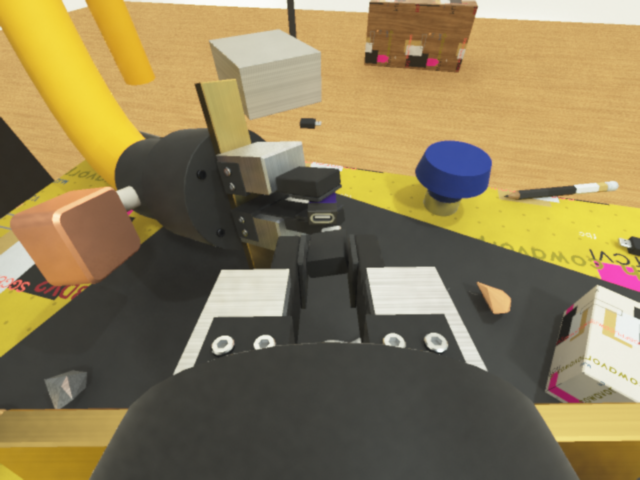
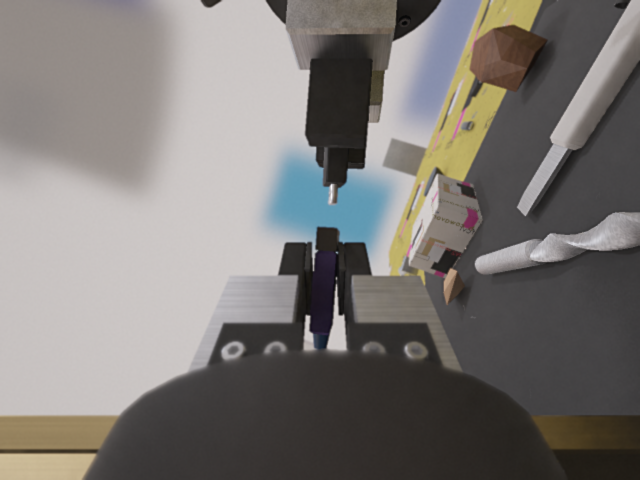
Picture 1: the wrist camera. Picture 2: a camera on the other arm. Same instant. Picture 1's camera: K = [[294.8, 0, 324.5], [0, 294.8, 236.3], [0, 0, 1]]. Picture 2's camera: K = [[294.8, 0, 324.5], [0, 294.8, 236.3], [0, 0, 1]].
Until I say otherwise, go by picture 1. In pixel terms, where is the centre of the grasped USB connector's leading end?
(331, 229)
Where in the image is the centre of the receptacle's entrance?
(322, 218)
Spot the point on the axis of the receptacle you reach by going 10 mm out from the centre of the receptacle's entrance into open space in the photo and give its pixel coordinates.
(322, 229)
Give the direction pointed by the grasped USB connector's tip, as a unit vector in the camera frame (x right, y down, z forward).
[0.08, -0.53, 0.84]
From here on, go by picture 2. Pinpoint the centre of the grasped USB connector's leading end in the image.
(332, 204)
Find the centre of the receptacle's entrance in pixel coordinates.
(329, 228)
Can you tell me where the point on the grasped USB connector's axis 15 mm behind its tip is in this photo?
(335, 162)
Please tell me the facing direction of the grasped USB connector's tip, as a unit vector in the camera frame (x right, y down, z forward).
[-0.06, 1.00, 0.03]
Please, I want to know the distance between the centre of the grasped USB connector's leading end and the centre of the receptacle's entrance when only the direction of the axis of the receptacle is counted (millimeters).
9.2
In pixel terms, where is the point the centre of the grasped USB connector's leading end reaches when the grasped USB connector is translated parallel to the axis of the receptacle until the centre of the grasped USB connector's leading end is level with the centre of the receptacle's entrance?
(330, 229)
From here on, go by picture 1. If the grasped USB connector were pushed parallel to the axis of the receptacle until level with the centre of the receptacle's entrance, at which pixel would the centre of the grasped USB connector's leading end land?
(330, 218)
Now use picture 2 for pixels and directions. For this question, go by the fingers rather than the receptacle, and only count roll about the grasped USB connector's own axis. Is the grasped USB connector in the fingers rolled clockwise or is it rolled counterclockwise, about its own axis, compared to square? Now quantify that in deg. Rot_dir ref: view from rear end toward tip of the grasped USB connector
12° counterclockwise
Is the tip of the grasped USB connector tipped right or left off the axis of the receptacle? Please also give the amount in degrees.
1° right
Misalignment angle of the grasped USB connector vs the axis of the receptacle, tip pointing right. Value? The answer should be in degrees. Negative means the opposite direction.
1
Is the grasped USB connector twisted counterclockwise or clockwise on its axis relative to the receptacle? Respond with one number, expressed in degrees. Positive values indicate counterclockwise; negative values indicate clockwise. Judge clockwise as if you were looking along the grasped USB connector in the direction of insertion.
13
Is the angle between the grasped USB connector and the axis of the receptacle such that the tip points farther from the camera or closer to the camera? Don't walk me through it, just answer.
farther
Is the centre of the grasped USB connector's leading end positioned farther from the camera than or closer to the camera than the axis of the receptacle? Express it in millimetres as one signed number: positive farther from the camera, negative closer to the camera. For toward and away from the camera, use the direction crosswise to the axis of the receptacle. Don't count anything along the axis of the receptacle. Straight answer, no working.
3.7
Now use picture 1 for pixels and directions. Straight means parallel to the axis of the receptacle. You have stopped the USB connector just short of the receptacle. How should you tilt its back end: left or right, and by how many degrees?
Right, 5°
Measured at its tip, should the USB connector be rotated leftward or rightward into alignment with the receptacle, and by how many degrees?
Leftward, 5°
